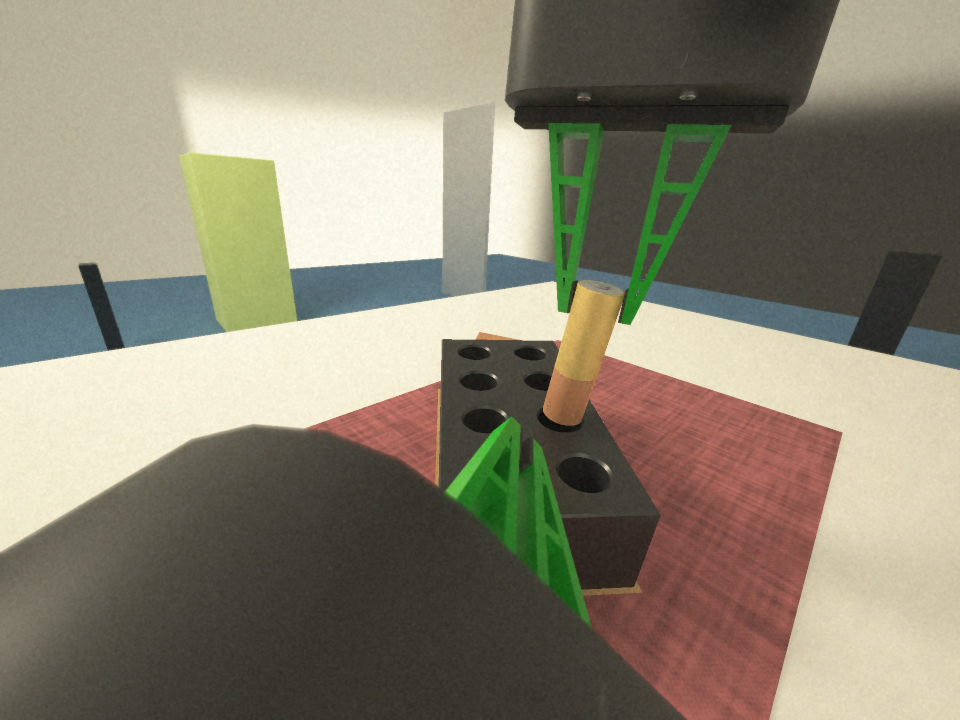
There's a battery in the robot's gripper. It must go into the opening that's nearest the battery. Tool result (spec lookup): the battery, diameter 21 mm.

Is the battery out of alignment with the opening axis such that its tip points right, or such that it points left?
left
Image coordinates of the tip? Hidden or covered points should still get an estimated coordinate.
(562,413)
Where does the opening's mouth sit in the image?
(560,418)
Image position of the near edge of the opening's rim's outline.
(557,430)
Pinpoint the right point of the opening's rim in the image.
(581,422)
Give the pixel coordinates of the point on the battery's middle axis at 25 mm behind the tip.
(574,373)
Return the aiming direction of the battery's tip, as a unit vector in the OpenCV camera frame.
[-0.15, 0.87, 0.47]
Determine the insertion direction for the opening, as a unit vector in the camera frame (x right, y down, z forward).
[-0.05, 0.89, 0.45]
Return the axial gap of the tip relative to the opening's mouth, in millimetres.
2
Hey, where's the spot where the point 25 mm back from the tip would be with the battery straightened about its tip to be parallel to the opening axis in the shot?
(569,372)
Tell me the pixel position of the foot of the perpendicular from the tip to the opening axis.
(560,414)
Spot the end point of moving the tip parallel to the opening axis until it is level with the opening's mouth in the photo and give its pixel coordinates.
(561,417)
